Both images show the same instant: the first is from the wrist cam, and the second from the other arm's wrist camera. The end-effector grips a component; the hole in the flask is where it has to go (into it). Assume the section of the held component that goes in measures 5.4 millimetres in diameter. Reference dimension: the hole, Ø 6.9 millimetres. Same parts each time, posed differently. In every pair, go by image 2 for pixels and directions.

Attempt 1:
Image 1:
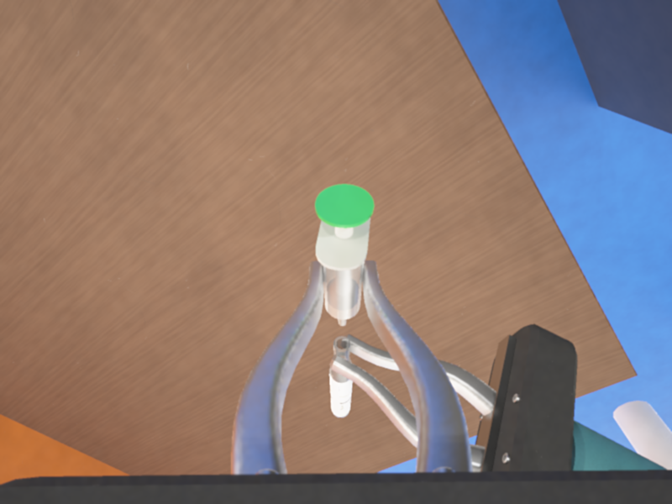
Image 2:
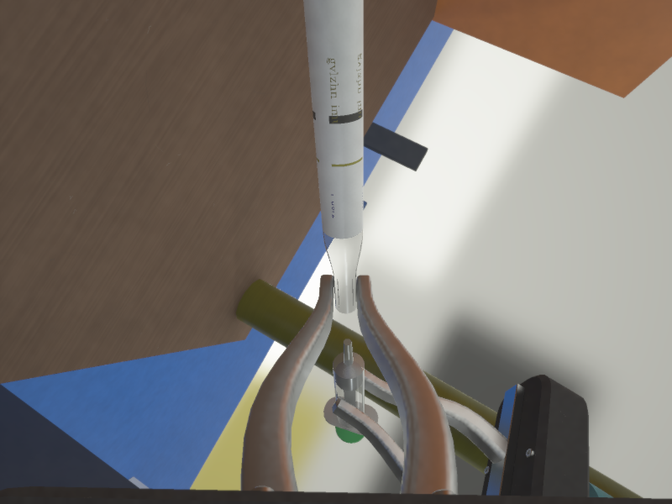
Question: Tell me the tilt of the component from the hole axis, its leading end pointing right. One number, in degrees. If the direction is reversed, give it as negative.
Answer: 0

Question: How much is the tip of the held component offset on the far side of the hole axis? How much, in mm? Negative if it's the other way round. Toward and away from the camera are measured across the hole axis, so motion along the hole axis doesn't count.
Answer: 0.0

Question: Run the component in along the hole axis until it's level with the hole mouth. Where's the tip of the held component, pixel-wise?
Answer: x=346, y=305

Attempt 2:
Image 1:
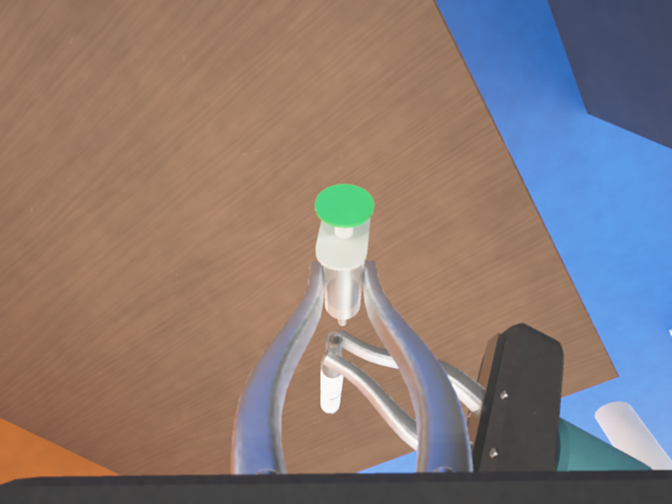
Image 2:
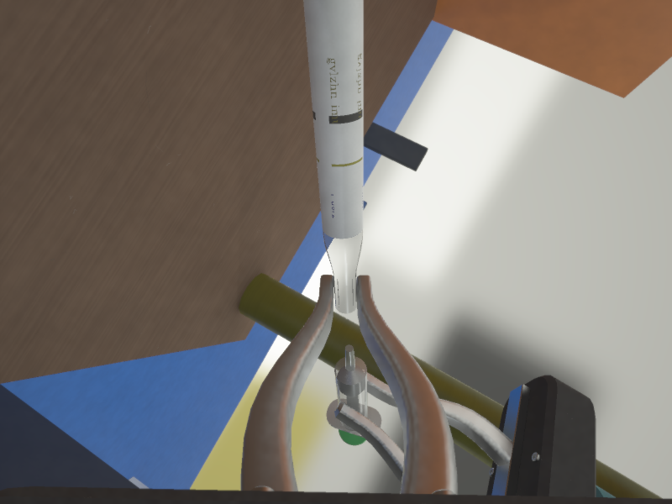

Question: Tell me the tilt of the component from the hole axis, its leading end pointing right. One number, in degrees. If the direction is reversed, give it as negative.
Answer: -1

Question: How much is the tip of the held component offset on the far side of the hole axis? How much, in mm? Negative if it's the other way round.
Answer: -4.5

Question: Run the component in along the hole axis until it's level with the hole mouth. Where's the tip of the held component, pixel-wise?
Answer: x=347, y=312
